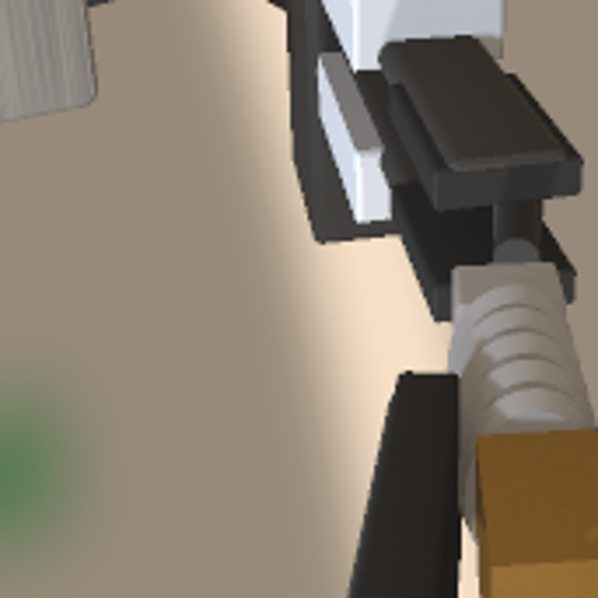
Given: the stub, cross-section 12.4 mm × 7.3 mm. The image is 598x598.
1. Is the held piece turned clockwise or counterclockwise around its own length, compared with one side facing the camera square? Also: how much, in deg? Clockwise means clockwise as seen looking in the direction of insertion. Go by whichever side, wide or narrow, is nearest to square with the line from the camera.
Clockwise, 9°
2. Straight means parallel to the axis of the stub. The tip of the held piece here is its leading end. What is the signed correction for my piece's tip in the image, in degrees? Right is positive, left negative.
7°
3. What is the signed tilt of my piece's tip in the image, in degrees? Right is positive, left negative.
-7°
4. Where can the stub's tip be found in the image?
[516, 273]
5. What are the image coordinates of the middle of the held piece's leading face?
[504, 324]
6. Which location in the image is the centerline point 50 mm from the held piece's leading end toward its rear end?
[550, 579]
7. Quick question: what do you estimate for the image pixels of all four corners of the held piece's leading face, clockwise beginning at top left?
[451, 265], [555, 260], [553, 380], [453, 385]
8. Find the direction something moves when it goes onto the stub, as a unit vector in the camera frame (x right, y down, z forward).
[0.03, -0.34, 0.94]
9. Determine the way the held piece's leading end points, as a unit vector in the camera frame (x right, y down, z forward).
[-0.09, -0.33, 0.94]
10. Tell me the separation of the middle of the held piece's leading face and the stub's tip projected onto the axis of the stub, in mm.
14.8 mm
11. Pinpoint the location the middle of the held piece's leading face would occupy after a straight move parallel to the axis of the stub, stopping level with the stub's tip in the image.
[506, 273]
